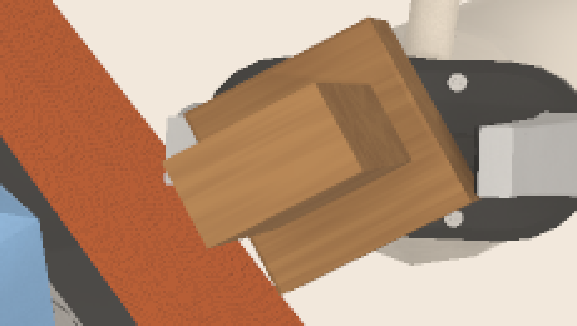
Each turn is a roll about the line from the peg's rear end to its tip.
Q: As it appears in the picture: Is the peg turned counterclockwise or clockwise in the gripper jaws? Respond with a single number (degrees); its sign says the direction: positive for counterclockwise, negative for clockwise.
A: +30

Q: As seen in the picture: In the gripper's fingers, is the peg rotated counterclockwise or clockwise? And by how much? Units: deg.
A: 30° counterclockwise

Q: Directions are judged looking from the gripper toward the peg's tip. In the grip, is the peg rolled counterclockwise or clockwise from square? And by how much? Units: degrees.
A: 30° clockwise

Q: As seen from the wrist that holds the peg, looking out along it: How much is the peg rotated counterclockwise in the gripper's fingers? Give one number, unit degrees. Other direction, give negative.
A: -30
